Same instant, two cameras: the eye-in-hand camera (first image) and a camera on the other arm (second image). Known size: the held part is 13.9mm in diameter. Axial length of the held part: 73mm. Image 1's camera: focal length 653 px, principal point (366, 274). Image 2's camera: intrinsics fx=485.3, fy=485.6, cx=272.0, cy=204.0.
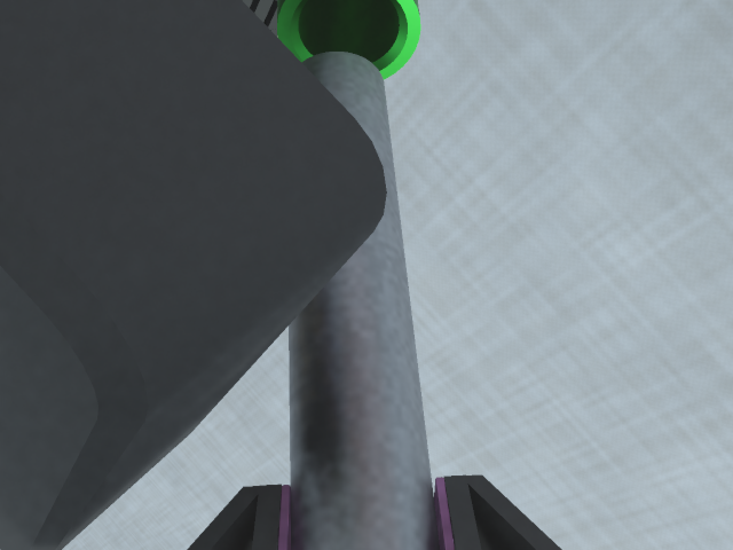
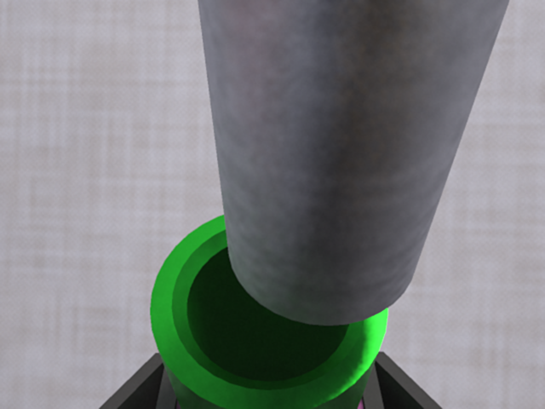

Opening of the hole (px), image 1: (349, 33)
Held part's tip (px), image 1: (335, 91)
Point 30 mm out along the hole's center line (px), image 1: (357, 199)
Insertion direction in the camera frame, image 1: [-0.05, -0.86, 0.52]
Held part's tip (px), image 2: (321, 241)
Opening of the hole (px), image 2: (268, 293)
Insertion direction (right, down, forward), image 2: [0.00, 0.67, 0.74]
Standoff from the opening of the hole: 8.1 mm
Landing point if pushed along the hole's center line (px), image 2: (314, 298)
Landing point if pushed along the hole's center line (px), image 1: (334, 52)
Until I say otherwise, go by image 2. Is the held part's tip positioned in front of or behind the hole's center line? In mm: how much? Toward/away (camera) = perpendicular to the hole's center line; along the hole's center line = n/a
0.1 mm in front
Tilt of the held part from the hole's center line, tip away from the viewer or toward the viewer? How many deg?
1 degree toward
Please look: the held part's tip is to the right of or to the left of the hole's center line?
Right
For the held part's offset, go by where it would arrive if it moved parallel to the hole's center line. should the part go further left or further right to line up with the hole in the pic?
further left
